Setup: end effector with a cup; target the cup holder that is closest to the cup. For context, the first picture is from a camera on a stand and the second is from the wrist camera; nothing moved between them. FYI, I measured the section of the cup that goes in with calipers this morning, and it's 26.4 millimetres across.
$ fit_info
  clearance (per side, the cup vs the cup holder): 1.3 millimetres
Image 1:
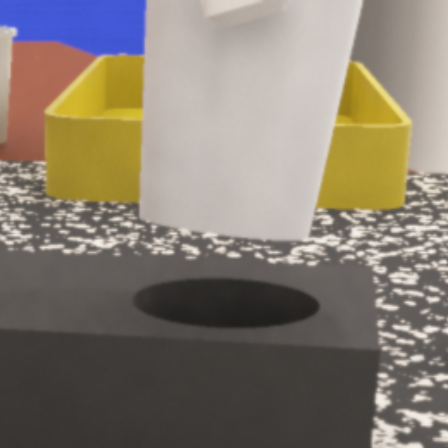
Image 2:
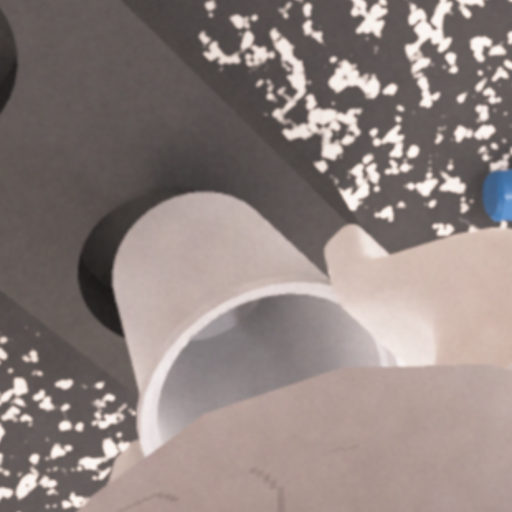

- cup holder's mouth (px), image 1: [225, 301]
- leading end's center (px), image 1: [223, 226]
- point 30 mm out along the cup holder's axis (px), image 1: [234, 99]
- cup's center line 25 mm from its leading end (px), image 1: [245, 58]
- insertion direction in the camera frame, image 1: [-0.02, 0.92, 0.40]
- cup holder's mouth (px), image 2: [165, 271]
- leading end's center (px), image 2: [195, 269]
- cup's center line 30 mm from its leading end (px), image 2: [254, 368]
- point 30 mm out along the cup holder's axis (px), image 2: [185, 371]
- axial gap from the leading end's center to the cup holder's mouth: 10.1 mm
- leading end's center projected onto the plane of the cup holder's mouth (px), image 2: [188, 240]
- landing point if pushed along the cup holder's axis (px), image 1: [221, 290]

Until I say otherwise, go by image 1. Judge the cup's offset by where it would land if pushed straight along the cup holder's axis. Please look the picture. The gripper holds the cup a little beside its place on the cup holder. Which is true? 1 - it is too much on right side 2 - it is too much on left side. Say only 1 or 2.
2

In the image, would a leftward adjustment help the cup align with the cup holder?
No

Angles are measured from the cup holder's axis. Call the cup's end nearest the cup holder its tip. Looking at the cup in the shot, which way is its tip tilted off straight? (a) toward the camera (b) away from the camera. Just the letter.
a

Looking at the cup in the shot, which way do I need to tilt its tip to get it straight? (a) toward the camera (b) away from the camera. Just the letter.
b

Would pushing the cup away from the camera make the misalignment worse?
Yes

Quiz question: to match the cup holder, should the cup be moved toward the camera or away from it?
Toward it

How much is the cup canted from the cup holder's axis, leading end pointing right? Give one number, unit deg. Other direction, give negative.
-5.1

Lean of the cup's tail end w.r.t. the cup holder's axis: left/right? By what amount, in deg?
right, 5.1°

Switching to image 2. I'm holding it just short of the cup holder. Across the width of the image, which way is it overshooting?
To the right.

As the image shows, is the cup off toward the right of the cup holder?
Yes
